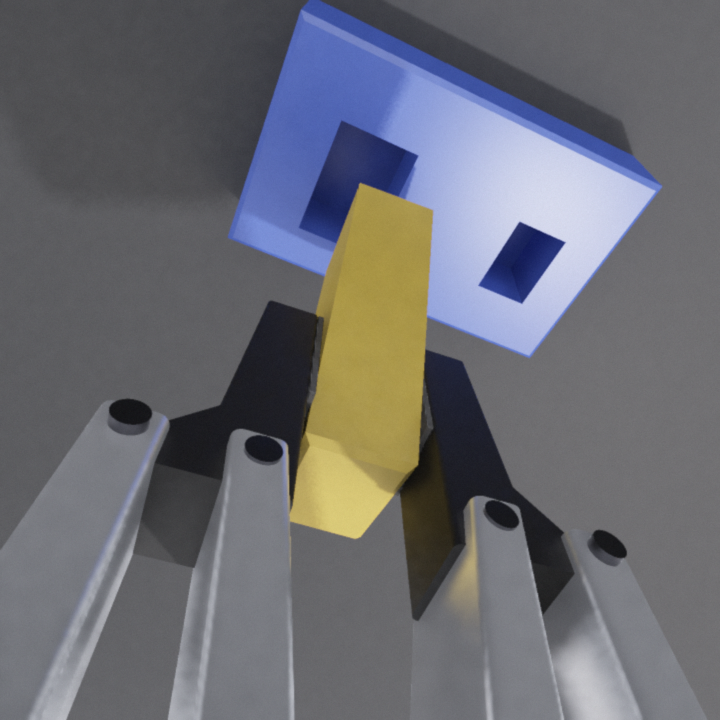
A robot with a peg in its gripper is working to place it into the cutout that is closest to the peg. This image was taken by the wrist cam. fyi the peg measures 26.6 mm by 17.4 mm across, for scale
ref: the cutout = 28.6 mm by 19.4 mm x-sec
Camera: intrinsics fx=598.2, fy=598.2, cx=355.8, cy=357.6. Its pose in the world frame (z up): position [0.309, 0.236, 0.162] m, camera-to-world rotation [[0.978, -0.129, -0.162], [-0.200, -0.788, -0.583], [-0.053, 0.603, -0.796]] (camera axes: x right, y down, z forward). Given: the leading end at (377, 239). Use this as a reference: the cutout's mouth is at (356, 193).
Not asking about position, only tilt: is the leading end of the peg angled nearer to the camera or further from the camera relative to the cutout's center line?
nearer
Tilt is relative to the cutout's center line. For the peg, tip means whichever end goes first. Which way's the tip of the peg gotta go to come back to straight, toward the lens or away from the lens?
Away
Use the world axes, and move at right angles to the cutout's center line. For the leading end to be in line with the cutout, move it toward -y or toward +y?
+y
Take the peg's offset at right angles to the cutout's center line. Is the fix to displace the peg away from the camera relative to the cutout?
No
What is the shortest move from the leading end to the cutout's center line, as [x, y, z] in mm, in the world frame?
[-3.8, 8.7, 0.0]
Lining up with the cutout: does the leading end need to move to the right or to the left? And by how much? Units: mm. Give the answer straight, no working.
left, 6.1 mm
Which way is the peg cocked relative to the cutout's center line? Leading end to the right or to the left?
right
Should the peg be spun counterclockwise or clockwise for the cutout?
Clockwise
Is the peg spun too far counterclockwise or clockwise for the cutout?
Counterclockwise
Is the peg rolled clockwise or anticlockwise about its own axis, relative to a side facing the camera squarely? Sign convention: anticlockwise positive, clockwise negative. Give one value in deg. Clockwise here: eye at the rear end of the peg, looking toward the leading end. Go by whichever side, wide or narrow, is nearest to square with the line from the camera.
-12
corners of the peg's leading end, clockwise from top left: (364, 186), (426, 209), (388, 284), (332, 265)
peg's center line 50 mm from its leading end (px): (350, 403)
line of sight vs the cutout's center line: 22 degrees
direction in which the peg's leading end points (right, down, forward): [0.12, -0.73, 0.67]
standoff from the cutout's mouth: 8.6 mm
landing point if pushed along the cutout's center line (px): (378, 223)
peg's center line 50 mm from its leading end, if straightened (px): (369, 369)
